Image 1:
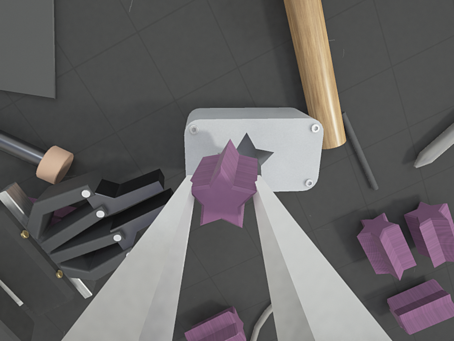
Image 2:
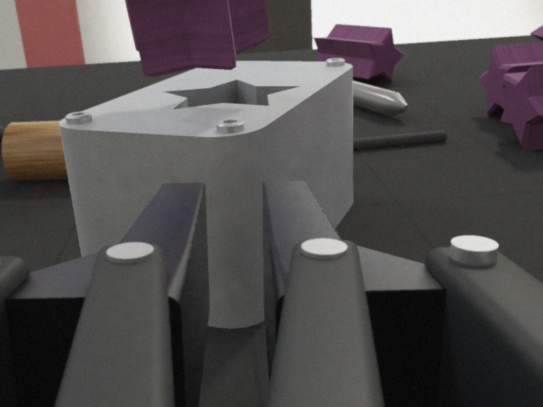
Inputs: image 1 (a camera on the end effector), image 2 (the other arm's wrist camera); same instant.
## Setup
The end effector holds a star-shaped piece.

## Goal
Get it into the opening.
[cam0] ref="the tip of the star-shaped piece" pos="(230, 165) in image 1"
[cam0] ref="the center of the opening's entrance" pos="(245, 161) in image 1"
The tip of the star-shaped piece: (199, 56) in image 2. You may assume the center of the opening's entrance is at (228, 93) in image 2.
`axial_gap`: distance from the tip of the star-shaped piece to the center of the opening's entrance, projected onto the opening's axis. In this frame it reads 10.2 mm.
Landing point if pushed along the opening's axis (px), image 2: (203, 103)
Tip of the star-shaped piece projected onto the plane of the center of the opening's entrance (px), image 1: (228, 159)
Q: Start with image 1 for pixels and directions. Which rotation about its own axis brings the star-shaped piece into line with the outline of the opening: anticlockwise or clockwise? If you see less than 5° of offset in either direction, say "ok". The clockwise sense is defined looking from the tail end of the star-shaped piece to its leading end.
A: ok
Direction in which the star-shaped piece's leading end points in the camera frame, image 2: [0.11, 0.86, 0.50]
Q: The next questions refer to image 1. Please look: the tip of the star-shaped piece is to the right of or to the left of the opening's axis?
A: Left
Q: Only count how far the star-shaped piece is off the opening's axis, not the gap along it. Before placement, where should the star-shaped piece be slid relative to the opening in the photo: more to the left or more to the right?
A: It should be slid more to the right.
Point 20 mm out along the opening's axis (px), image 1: (250, 173)
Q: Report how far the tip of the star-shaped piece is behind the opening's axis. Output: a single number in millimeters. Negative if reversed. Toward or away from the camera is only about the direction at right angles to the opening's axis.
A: -4.5
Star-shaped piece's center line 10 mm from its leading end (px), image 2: (191, 9)
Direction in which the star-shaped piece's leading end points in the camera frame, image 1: [0.11, -0.35, 0.93]
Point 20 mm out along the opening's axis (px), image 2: (222, 4)
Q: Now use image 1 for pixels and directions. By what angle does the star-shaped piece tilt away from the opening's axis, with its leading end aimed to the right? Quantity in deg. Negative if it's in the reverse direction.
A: 10
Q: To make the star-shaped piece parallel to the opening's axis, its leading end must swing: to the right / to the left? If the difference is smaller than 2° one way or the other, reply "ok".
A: Left
